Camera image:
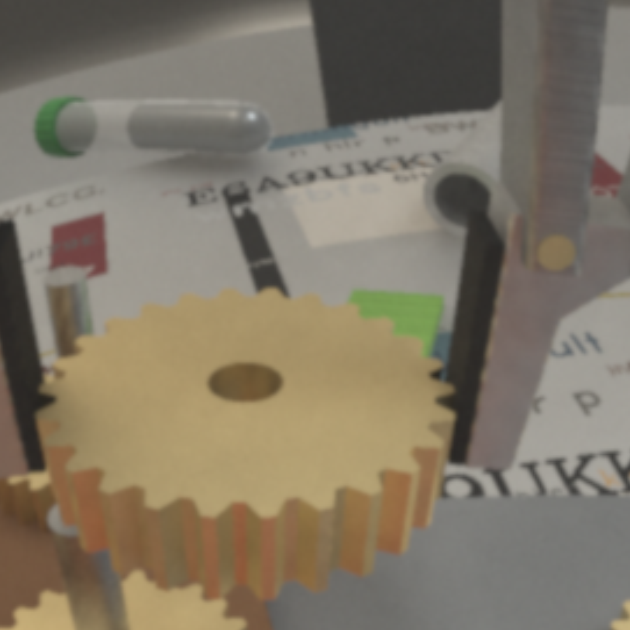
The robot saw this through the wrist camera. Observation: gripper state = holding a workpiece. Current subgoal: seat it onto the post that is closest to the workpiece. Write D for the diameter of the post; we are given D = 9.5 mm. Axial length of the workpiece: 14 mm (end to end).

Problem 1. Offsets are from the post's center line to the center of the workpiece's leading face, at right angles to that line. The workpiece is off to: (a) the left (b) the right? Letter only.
b

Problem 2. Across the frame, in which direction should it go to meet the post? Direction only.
left
